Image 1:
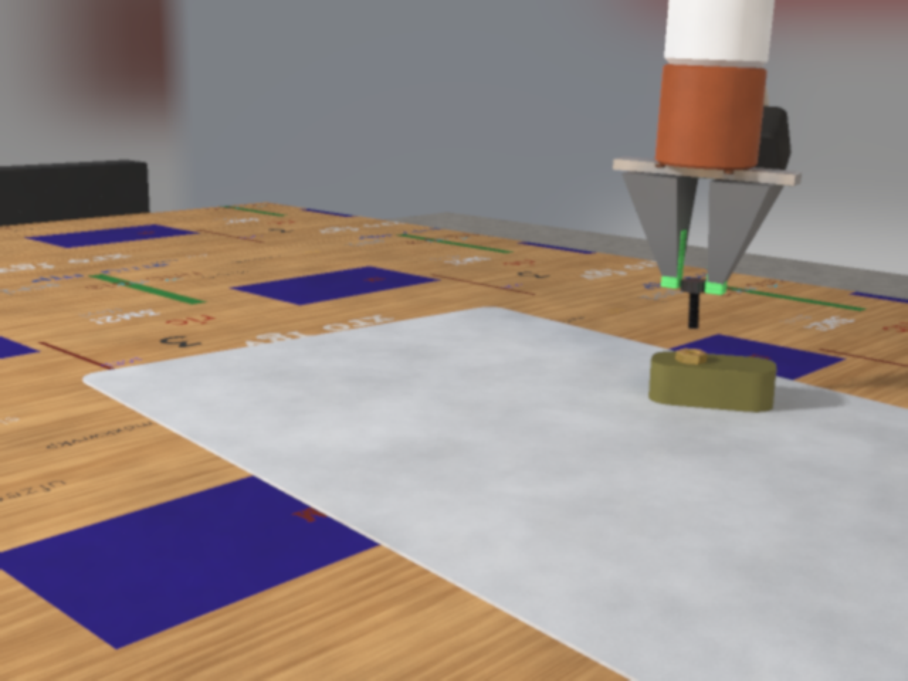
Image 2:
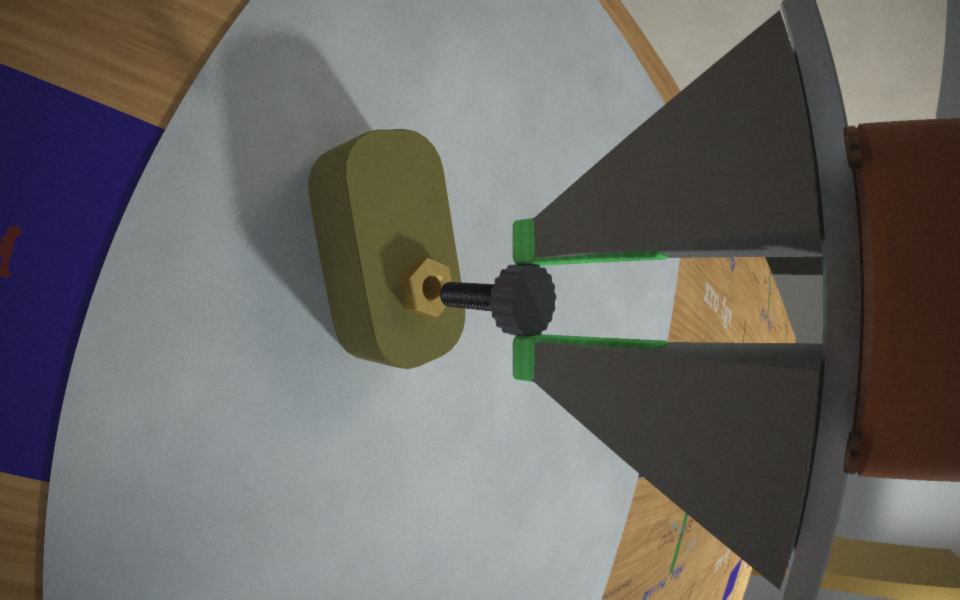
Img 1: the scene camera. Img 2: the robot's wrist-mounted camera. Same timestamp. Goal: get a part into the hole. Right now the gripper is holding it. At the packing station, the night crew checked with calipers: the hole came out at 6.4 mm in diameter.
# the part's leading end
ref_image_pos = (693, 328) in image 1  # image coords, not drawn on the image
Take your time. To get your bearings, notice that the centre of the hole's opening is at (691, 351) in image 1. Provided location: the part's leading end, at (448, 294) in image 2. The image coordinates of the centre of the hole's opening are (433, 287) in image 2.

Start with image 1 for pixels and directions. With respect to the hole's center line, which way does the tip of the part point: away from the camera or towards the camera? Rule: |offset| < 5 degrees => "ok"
ok
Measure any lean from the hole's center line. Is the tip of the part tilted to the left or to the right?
The tip is tilted to the right.
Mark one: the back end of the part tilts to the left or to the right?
left
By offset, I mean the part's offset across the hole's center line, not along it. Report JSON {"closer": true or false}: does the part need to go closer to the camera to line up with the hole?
{"closer": true}
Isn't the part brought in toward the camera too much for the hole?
No
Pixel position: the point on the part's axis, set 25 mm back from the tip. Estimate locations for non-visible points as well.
(695, 280)
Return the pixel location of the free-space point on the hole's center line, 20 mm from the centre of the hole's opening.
(694, 313)
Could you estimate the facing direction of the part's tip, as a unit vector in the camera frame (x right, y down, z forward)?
[0.01, 0.98, 0.22]
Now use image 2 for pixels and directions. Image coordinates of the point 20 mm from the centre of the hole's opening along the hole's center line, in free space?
(491, 288)
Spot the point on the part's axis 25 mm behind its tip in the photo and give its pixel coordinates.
(535, 301)
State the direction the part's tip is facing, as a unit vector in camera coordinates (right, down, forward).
[-0.72, -0.06, 0.69]
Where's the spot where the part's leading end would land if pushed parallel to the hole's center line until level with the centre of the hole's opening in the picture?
(418, 293)
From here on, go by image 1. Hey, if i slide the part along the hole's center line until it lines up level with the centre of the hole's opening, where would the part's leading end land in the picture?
(691, 349)
